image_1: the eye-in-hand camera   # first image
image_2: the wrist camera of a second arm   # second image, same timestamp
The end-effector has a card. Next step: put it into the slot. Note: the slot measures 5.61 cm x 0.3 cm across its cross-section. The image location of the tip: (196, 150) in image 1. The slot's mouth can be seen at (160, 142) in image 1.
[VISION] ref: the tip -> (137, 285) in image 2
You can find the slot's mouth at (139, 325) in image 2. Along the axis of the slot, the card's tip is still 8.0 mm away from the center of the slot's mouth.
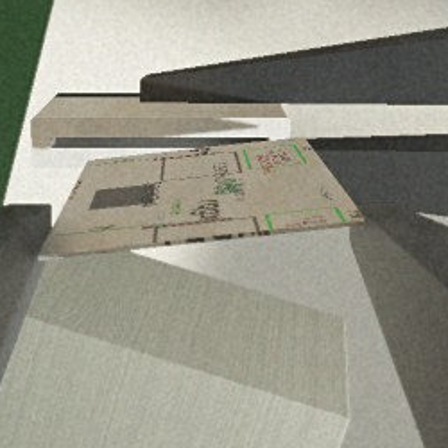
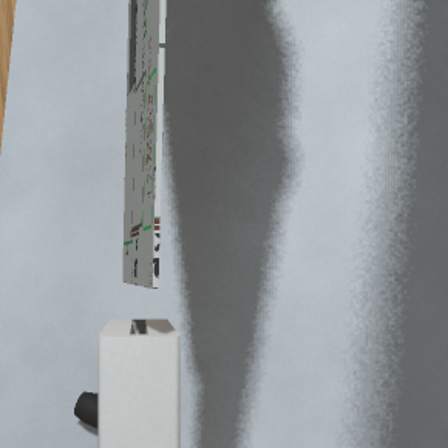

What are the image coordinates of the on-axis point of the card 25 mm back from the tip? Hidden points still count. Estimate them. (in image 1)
(197, 169)

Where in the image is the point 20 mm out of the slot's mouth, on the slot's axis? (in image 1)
(157, 158)

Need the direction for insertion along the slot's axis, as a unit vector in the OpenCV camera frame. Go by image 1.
[-0.02, -0.15, 0.99]

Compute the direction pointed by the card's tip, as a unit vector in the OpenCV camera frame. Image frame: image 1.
[-0.04, -0.13, 0.99]

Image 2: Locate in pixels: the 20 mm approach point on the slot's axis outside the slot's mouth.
(139, 223)

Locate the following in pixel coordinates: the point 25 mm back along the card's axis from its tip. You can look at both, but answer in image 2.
(140, 147)

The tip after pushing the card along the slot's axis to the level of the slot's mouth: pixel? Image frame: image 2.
(137, 328)

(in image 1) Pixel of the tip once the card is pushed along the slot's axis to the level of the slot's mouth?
(196, 143)

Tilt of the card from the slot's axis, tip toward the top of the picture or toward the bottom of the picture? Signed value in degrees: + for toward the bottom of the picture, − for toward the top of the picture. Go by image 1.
1

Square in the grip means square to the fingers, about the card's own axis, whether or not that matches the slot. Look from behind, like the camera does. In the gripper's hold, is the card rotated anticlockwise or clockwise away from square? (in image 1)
It's rotated anticlockwise by 6 degrees.

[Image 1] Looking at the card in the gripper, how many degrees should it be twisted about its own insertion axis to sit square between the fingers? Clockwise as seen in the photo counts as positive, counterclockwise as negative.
6°

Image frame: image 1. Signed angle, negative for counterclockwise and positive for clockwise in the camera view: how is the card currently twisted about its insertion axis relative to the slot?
-6°

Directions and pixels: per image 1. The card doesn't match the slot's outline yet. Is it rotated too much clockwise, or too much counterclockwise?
It's rotated too much counterclockwise.

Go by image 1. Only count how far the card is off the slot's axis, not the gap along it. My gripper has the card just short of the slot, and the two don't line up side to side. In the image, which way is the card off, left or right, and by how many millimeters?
Right, 9 mm

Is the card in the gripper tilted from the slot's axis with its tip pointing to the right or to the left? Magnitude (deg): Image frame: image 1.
1° left

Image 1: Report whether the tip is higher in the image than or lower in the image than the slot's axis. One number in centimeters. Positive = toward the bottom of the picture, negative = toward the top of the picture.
0.0
